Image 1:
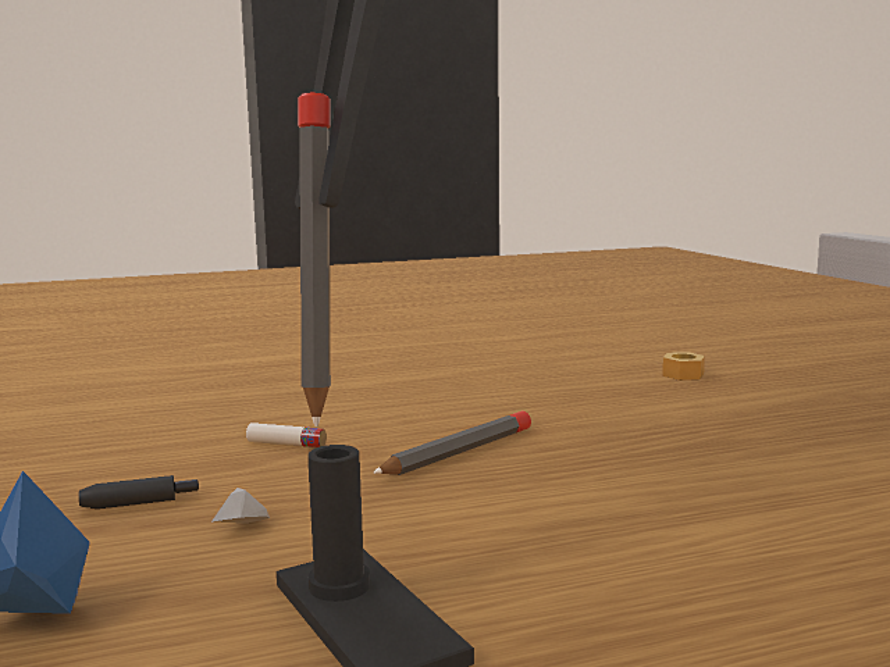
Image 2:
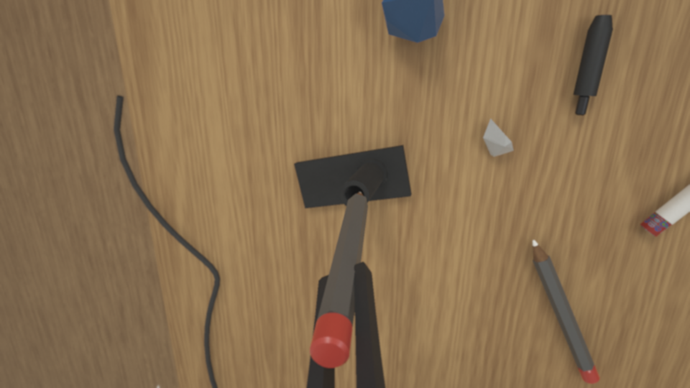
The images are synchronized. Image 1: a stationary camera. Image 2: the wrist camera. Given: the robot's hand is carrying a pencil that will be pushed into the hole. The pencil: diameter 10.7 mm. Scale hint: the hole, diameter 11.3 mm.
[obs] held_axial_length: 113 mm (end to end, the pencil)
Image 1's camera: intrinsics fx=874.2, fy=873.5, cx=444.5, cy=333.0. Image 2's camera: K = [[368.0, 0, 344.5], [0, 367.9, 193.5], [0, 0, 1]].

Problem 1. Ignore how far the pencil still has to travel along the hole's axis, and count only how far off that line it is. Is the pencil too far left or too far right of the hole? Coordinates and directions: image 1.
left

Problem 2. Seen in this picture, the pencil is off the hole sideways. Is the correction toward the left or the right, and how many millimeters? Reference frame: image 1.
Toward the right, 5.4 mm

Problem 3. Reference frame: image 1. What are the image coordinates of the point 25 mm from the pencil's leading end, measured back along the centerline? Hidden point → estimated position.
[315, 353]

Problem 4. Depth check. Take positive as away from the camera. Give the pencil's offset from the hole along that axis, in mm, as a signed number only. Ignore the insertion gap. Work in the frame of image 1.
+4.7

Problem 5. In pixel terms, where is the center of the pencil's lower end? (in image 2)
[360, 192]

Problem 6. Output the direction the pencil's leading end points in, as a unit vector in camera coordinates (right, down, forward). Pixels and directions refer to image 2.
[0.11, -0.38, 0.92]

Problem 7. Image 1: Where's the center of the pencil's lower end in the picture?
[316, 426]

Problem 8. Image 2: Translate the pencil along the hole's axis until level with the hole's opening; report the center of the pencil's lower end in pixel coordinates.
[363, 188]

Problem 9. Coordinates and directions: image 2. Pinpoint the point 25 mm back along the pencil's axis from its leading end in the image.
[356, 212]

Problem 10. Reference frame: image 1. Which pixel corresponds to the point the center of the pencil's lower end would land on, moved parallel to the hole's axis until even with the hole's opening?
[317, 449]

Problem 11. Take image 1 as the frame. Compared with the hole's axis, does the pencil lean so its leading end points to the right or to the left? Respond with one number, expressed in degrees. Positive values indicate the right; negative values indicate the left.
-2.4

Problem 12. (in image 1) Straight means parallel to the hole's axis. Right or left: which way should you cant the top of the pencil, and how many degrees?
Left, 2.4 degrees

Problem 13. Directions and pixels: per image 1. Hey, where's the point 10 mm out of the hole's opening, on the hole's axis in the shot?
[332, 424]

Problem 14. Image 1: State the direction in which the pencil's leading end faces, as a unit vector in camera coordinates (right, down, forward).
[0.00, 1.00, 0.02]

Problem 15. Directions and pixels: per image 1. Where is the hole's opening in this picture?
[333, 452]

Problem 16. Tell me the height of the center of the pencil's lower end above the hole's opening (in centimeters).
0.82 cm

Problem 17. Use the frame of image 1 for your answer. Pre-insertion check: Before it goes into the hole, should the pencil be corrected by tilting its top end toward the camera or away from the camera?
Its top end should be tilted 10.3° toward the camera.

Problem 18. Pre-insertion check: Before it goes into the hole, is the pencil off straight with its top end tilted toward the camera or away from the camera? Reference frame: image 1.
Its top end is tilted 10.3° away from the camera.

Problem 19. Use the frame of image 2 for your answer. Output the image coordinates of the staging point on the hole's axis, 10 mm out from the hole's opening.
[349, 201]

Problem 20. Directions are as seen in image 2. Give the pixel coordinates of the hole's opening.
[354, 195]

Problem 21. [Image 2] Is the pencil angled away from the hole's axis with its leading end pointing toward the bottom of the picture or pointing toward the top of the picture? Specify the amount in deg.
Up, 4.0 deg

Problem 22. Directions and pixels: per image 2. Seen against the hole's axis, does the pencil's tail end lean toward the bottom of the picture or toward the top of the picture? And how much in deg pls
Down, 4.0 deg
